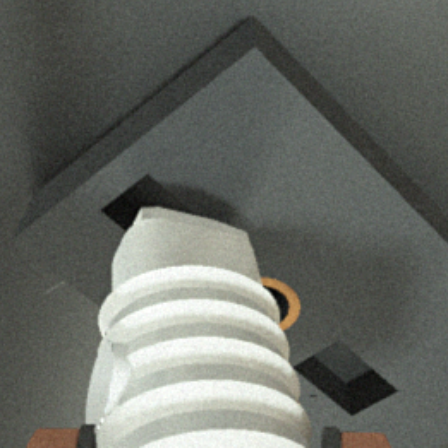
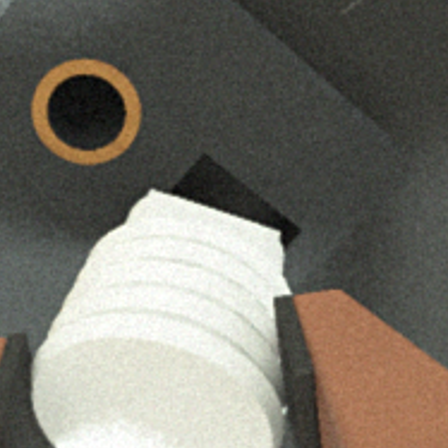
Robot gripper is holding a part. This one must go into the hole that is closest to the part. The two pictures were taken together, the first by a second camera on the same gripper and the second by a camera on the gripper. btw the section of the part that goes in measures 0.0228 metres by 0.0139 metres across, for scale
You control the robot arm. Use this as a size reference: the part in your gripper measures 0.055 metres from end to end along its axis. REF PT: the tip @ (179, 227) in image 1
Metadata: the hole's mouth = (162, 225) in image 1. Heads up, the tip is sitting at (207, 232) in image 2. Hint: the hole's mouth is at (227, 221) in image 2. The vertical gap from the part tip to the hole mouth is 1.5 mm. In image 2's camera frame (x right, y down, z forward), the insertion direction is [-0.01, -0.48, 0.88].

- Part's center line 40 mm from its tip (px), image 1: (203, 410)
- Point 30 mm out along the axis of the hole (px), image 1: (141, 346)
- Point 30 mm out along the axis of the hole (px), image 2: (243, 308)
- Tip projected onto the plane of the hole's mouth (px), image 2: (206, 228)
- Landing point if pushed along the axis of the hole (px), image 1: (180, 222)
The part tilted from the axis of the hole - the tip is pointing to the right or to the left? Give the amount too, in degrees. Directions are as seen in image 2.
Right, 10.3 deg
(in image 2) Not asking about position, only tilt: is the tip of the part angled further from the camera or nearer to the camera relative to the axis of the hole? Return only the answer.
Further
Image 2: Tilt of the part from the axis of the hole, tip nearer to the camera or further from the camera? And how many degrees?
Further, 2.2 deg
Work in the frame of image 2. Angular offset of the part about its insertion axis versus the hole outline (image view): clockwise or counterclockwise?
counterclockwise
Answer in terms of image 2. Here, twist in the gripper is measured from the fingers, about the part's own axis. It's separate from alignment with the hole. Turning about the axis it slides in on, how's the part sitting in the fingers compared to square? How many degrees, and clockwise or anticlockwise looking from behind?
24.9 degrees clockwise
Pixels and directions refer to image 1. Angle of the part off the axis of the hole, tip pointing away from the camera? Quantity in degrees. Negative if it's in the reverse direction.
-0.2
